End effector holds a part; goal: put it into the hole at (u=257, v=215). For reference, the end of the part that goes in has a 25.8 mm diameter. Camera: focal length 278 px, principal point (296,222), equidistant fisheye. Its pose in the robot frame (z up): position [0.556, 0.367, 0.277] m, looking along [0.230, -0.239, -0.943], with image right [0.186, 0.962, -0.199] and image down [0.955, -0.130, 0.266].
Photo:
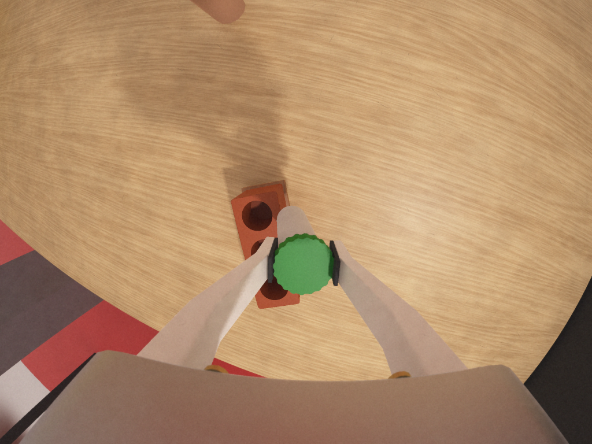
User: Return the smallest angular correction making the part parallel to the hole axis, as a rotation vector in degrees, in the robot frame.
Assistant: [6, -1, 0]
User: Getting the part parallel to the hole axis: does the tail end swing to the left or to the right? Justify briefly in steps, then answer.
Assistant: Tip at (291,220)
50 mm back along its center line: (296,237)
If it were straight, that would be at (288,236)
The difference has a component of 7.4 px to the right
At about 1.44 px/mm, that's 7.4 / 1.44 = 5.1 mm
Its tail end leans asin(5.1 / 50) = 6° that way, so its tip points to the left
So: Left
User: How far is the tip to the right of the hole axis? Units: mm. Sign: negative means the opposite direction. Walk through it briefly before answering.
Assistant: Tip at (291,220), hole at (257,215)
Gap along the axis ≈ 10.0 mm
Pushed straight in, it lands at (292,217)
Its miss has a component of 35.1 px to the right
Scale that way ≈ 1.1 px/mm
Offset = 35.1 / 1.1 = 31.9 mm
So: 31.9
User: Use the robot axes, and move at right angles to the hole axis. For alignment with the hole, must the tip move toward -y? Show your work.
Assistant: Move to the right ≈ -31.9 mm, along [0.19, 0.97, -0.17]
Move toward the bottom of the picture ≈ -1.2 mm, along [0.98, -0.18, 0.03]
y: -31.9 × 0.97 + -1.2 × -0.18 = -30.7 mm
So: Yes
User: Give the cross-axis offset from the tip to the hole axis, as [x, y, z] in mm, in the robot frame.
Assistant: [-7.2, -30.6, 5.5]
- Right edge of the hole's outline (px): (272,216)
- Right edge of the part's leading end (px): (304,219)
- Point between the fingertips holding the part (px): (303,249)
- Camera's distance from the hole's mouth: 25.4 cm
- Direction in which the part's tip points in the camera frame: [-0.08, -0.24, 0.97]
